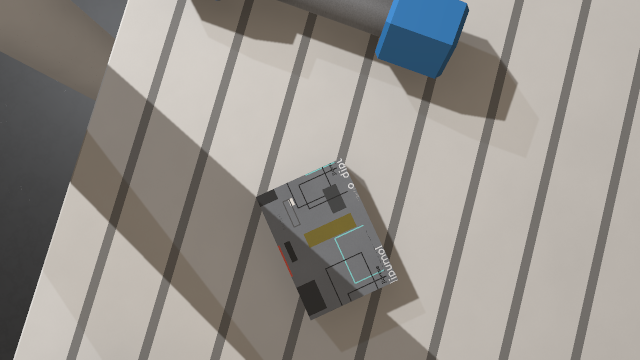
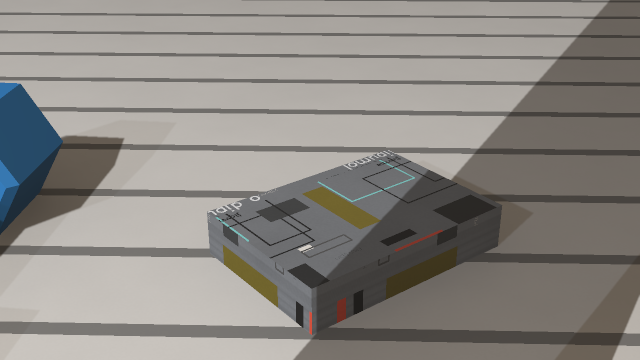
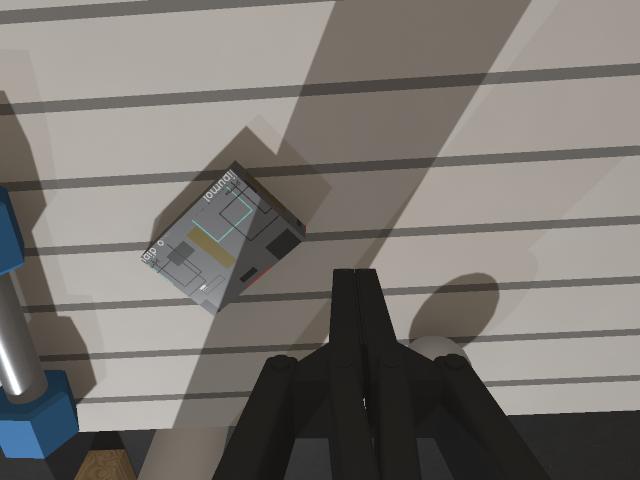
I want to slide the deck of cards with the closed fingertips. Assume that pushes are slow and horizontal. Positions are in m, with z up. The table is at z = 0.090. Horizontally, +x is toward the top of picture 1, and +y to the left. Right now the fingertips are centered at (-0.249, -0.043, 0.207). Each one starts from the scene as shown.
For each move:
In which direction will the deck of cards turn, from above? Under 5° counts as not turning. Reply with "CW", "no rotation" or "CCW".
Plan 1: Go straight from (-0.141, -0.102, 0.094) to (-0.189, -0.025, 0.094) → CW
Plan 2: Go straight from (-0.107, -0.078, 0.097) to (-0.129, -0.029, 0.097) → CCW
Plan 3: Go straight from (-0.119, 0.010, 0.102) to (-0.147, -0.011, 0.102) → no rotation
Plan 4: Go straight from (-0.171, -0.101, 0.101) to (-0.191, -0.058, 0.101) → CW
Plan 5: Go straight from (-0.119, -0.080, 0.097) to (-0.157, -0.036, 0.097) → CCW
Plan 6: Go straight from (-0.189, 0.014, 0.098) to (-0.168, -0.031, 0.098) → no rotation
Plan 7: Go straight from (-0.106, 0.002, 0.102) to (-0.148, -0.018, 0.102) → no rotation
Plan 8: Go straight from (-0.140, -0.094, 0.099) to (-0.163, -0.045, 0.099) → no rotation
